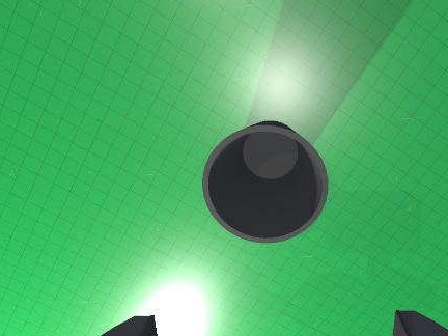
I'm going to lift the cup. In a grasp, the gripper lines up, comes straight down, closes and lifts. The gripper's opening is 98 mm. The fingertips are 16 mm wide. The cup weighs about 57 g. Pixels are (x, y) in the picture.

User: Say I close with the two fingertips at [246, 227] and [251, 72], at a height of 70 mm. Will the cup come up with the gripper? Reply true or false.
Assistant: false
